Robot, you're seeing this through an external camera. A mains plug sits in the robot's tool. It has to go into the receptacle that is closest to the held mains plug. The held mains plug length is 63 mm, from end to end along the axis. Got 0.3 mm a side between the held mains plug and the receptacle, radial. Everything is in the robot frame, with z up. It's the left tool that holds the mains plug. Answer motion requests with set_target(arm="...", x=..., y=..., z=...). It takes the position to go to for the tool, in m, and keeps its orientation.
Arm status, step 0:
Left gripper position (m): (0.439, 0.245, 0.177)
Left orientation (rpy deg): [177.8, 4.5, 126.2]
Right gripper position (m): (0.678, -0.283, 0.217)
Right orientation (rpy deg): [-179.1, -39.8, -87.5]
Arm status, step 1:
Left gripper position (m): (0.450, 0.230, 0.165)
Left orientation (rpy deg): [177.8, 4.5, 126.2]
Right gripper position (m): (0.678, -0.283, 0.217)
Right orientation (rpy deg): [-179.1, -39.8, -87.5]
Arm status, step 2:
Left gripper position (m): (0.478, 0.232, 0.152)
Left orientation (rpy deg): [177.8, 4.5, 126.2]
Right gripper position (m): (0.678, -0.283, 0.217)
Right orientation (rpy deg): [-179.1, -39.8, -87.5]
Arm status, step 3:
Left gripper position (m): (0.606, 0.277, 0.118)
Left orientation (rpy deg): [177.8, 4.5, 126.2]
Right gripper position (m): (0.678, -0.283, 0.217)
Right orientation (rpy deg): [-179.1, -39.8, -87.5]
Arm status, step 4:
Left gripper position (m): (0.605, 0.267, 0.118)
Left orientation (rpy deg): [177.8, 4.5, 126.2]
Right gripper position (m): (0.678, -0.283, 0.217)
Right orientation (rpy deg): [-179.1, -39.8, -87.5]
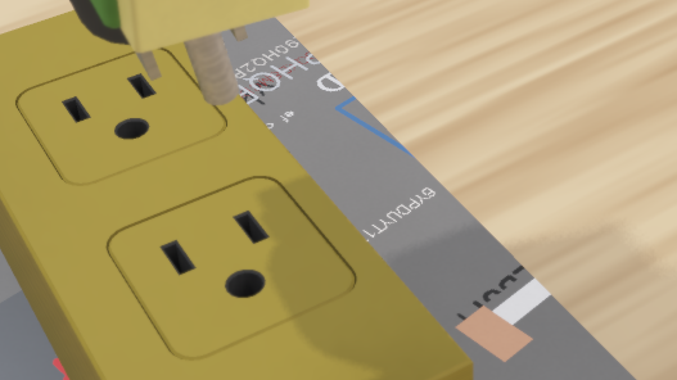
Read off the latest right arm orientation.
[-179.1, -39.8, -87.5]
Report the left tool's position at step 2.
(0.478, 0.232, 0.152)
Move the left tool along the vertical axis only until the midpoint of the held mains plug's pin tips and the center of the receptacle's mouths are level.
set_target(arm="left", x=0.605, y=0.267, z=0.079)
